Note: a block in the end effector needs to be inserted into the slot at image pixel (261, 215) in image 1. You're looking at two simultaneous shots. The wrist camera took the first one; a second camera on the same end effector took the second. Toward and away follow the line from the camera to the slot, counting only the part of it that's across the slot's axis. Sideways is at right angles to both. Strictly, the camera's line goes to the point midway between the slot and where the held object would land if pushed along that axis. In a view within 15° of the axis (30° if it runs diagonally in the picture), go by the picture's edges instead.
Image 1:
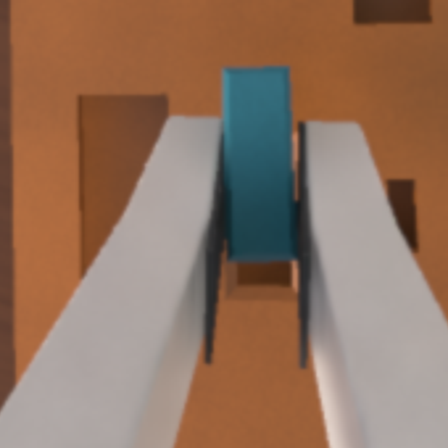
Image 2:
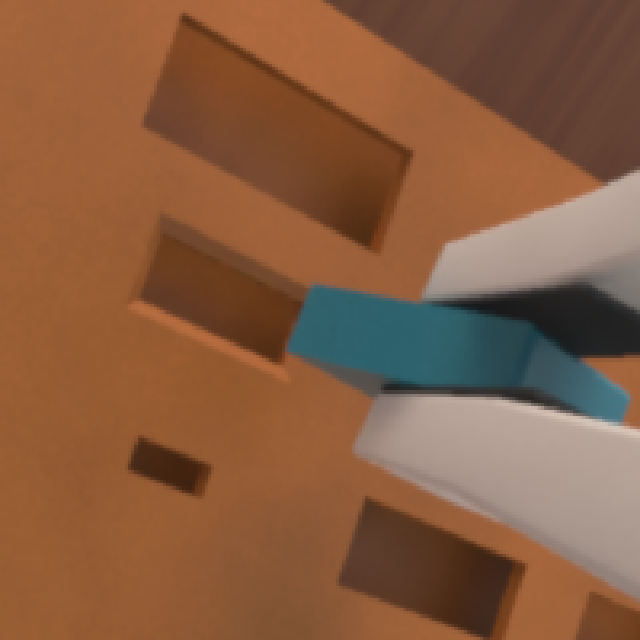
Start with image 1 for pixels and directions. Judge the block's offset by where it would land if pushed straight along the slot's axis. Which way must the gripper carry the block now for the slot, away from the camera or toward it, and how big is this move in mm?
Away from the camera, 10.4 mm.

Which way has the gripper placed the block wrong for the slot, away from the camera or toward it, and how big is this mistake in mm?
Toward the camera, 10.4 mm.

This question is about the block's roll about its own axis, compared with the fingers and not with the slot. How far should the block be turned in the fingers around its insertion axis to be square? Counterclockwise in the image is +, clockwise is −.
-3.7°

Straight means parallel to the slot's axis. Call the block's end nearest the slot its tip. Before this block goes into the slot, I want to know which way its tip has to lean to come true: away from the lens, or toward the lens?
Toward the lens

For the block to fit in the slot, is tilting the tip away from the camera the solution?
No

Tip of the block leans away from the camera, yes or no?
Yes
